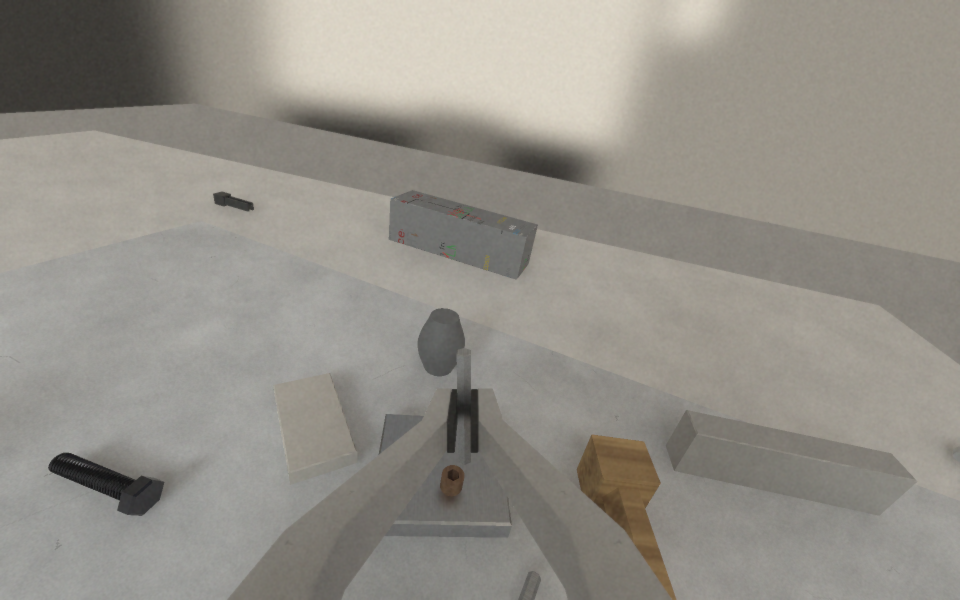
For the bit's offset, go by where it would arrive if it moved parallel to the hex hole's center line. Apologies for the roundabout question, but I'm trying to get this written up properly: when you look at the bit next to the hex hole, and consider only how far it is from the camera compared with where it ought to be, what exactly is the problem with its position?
It's too close to the camera
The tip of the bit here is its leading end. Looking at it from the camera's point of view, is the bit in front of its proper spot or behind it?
front
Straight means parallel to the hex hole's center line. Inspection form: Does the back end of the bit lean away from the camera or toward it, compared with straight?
The back end leans 3° away from the camera.
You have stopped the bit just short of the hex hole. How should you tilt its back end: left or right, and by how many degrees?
Right, 8°
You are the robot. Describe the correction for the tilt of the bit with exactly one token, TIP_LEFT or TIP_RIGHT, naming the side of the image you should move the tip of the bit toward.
TIP_LEFT
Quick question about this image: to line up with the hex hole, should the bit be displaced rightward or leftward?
It should be displaced leftward.
